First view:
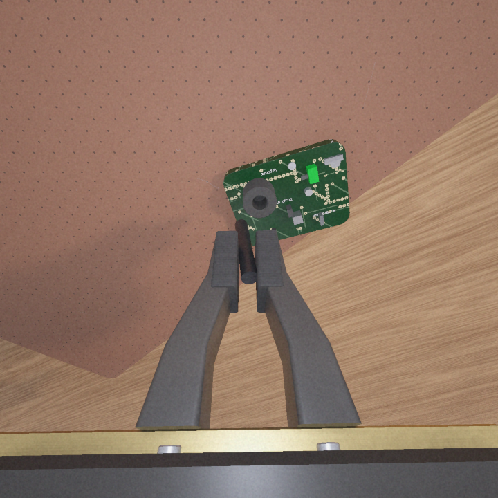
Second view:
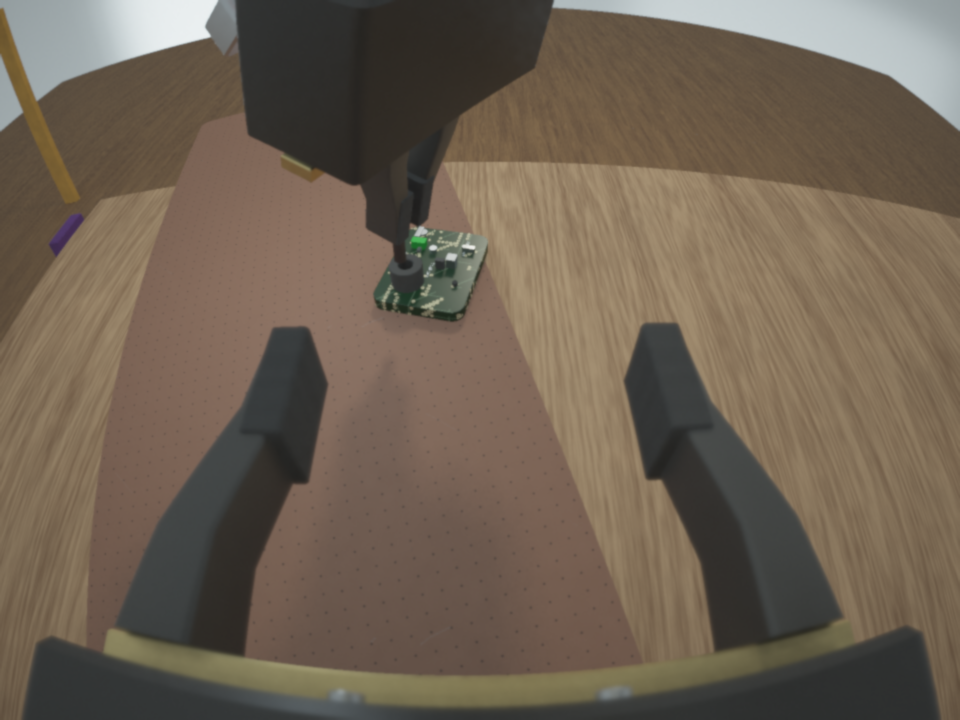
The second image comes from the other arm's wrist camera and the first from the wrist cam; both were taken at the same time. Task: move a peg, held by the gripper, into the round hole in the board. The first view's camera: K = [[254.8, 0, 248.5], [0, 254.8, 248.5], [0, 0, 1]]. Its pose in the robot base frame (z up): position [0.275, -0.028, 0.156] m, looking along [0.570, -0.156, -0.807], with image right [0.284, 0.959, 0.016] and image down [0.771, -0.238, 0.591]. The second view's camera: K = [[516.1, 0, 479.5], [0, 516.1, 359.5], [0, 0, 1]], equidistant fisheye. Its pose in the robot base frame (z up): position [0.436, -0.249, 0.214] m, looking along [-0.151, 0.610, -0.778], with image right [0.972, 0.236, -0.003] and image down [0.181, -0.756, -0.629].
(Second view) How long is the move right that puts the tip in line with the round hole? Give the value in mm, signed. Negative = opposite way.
2.5
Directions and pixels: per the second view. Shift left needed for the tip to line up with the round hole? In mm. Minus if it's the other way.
-2.5
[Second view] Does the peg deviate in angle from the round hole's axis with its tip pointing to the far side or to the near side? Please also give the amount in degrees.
Near side, 5 degrees
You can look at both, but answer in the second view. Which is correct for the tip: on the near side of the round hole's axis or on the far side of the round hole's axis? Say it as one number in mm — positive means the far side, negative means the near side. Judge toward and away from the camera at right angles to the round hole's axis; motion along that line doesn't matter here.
-12.1
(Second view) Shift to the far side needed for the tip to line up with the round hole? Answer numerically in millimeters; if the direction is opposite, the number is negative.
12.1
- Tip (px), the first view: (241, 224)
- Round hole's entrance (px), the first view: (259, 203)
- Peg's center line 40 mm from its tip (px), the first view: (248, 271)
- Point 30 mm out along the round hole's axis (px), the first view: (262, 230)
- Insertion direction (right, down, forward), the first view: [-0.02, -0.59, 0.81]
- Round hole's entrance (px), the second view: (405, 264)
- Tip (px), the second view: (400, 259)
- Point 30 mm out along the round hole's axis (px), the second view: (399, 222)
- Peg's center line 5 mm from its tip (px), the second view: (399, 252)
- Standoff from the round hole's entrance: 13.8 mm
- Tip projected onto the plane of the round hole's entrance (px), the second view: (403, 278)
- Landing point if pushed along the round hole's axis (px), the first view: (241, 212)
